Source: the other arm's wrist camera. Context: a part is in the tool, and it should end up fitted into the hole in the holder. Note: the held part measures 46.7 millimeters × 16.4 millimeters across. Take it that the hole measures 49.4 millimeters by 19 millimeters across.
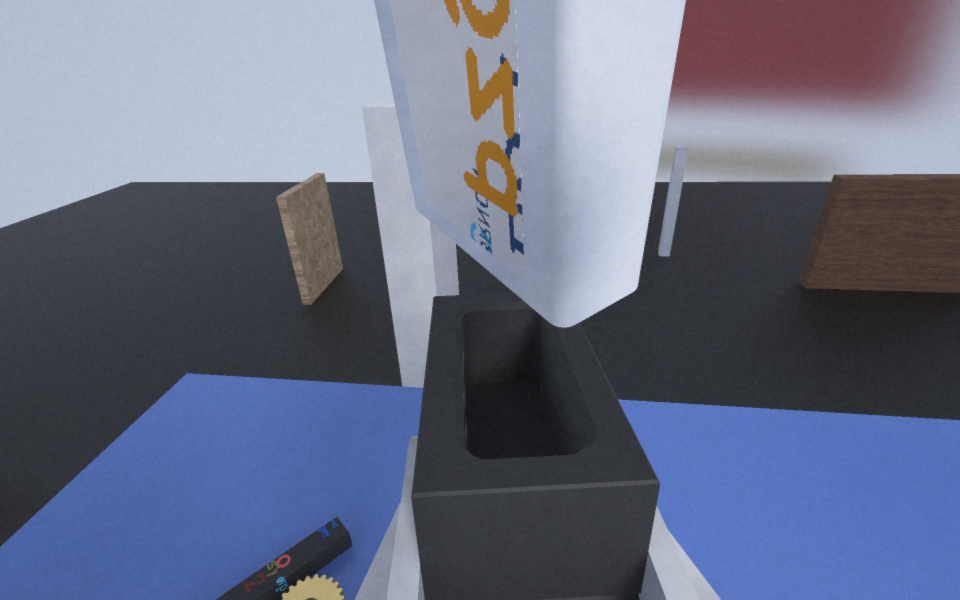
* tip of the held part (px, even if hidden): [510, 243]
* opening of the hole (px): [511, 359]
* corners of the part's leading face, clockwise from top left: [417, 209], [477, 186], [635, 289], [561, 330]
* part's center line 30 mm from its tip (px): [500, 62]
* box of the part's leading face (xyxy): [417, 186, 635, 330]
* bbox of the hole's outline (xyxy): [461, 302, 593, 453]
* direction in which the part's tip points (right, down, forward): [0.09, 0.75, 0.65]
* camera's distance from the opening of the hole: 9.2 cm

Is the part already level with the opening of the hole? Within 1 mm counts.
no
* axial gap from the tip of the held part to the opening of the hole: 23 mm
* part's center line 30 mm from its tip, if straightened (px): [509, 55]
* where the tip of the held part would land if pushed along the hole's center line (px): [511, 351]
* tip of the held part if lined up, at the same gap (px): [510, 248]

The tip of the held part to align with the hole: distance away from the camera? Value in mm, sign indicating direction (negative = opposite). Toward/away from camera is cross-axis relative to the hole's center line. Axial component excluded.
-3

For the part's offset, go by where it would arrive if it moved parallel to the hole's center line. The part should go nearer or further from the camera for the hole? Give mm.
Nearer, 3 mm.

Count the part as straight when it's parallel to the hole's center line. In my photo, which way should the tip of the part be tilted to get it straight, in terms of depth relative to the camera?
Toward the camera

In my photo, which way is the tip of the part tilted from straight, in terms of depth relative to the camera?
Away from the camera

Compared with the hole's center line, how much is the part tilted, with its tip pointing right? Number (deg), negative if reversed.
+2.3

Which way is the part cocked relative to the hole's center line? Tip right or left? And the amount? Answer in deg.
right, 2.3°

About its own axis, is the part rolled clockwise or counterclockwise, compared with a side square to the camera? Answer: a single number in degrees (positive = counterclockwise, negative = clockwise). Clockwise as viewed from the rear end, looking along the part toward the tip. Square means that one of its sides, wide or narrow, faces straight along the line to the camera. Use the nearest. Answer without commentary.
+34.1

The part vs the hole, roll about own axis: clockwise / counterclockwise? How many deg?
counterclockwise, 29.6°

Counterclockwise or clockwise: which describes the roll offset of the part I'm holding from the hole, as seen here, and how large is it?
Counterclockwise, 29.6°.
